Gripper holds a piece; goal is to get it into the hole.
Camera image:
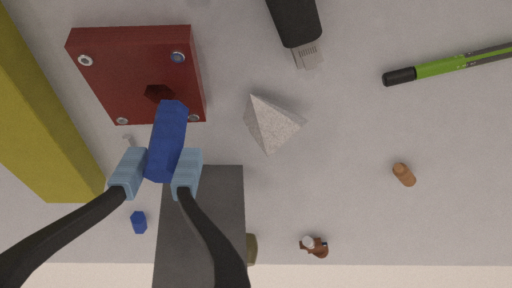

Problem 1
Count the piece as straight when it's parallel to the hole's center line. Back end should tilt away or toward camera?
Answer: toward

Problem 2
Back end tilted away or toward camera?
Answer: away

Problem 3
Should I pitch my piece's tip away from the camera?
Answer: Yes.

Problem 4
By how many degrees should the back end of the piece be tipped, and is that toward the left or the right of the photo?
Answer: 3°, toward the right.

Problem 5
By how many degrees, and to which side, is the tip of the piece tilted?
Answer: 3° to the right

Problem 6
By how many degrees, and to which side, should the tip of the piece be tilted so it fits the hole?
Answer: 3° to the left

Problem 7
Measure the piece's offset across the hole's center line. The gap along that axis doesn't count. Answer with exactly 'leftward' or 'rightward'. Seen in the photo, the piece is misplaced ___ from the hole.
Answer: rightward
